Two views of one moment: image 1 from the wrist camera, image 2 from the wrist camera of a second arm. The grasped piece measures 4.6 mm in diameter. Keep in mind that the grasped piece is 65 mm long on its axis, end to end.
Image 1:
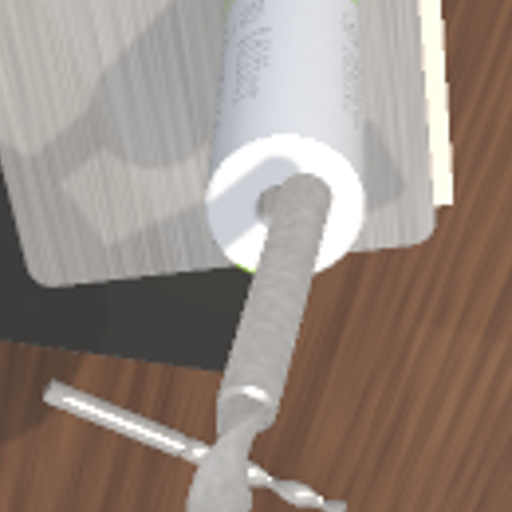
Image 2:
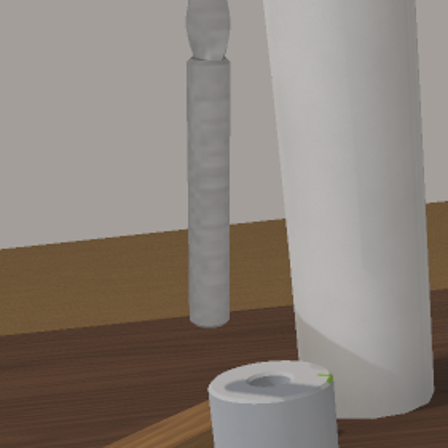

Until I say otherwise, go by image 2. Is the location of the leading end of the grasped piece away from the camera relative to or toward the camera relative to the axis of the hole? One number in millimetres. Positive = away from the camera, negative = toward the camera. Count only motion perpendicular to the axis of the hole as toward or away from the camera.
0.4

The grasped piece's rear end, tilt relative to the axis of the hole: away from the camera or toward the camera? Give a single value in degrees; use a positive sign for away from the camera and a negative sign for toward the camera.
-7

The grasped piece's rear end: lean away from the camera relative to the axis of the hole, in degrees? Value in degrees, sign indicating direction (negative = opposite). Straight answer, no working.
-7
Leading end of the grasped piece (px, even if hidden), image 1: (306, 193)
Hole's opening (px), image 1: (284, 212)
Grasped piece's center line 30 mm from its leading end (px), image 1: (243, 418)
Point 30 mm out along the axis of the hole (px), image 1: (275, 406)
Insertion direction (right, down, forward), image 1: [0.09, -0.68, 0.72]
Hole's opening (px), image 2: (270, 379)
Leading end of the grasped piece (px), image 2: (209, 321)
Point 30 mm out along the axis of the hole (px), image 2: (245, 115)
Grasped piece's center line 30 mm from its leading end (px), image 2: (208, 51)
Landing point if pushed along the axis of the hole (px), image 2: (216, 383)
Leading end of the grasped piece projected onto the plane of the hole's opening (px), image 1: (307, 151)
